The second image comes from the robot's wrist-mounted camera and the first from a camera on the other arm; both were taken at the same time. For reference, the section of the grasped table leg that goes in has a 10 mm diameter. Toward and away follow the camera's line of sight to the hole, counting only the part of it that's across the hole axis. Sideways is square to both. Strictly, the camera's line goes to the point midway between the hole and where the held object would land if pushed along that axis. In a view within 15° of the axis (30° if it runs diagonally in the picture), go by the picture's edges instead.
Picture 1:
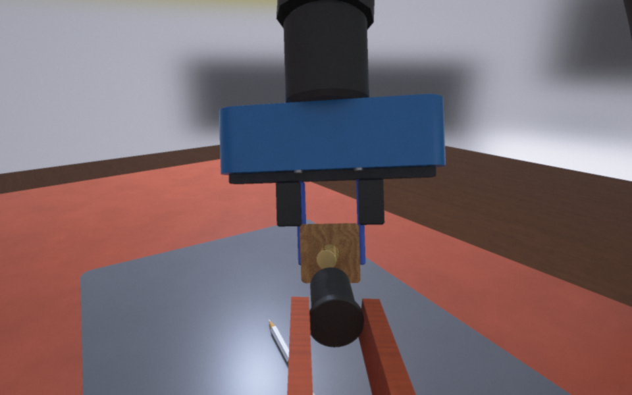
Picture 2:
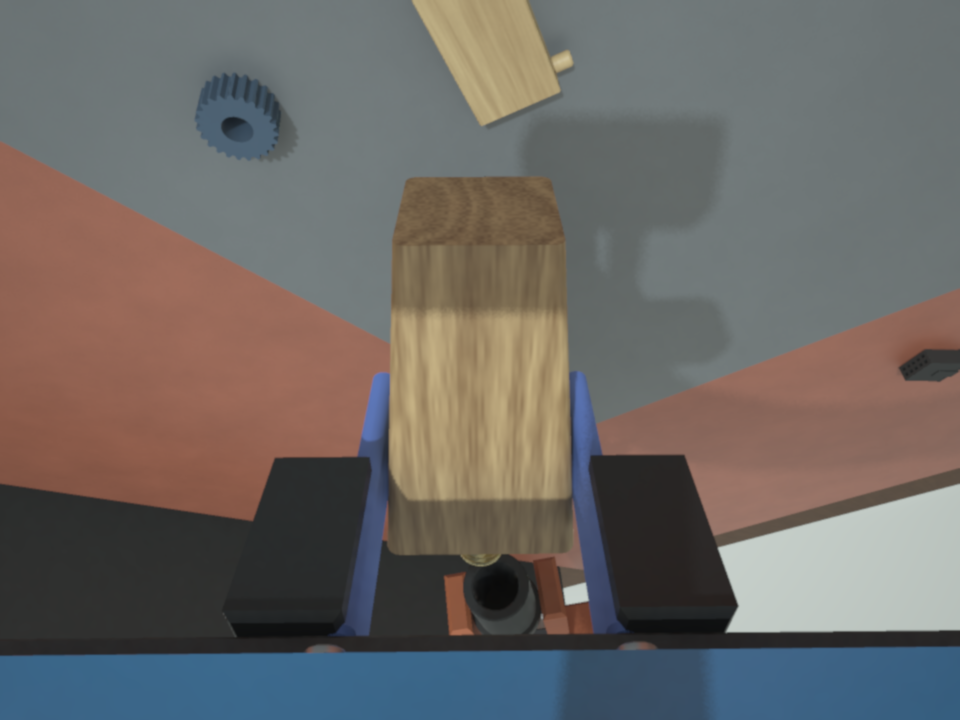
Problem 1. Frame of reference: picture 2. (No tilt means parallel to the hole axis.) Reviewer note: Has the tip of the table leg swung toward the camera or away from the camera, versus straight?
The tip has swung 12° toward the camera.
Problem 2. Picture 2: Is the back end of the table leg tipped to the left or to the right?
right
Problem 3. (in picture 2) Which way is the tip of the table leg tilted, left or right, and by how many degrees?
Left, 15 degrees
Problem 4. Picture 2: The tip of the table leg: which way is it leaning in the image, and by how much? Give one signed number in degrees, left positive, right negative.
15°
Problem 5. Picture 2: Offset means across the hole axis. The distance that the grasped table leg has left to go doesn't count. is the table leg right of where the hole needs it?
yes
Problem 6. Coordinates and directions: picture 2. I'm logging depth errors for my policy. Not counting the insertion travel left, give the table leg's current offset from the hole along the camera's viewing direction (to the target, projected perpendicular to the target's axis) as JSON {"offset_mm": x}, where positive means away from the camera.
{"offset_mm": 1.4}
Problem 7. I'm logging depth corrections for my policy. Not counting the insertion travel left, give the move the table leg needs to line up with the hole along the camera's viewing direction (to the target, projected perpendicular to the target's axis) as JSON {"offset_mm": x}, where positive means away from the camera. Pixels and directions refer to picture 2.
{"offset_mm": -1.4}
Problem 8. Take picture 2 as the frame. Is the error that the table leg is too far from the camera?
Yes
